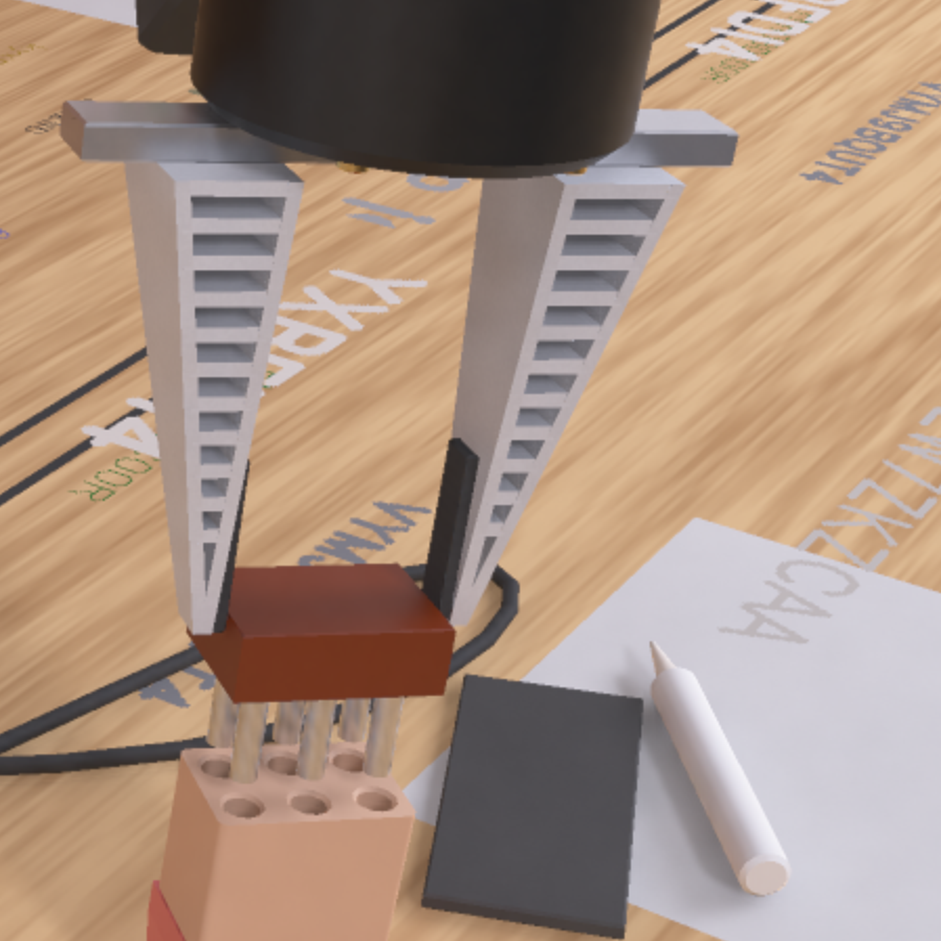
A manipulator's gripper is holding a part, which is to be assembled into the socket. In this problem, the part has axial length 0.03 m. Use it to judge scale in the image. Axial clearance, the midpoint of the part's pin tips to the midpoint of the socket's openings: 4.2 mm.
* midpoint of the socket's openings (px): [297, 782]
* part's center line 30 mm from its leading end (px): [323, 599]
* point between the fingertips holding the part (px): [323, 619]
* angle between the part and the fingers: 0.0 degrees
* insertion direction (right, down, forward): [-0.09, 0.87, 0.48]
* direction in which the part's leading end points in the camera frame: [-0.08, 0.89, 0.44]
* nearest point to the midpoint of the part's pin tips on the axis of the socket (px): [301, 761]
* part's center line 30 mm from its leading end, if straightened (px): [326, 604]
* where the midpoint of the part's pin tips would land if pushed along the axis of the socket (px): [293, 776]

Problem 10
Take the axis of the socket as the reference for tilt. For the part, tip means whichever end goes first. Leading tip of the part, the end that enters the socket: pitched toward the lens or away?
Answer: Toward the lens

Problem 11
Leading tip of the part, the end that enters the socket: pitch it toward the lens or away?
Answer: Away

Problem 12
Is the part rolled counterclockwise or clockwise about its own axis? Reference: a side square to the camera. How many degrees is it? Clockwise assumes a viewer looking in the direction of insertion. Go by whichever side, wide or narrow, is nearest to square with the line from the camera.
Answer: counterclockwise, 24.6 degrees

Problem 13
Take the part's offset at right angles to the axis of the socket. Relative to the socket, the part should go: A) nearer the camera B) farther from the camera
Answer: A

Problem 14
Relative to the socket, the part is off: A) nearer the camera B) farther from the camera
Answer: B
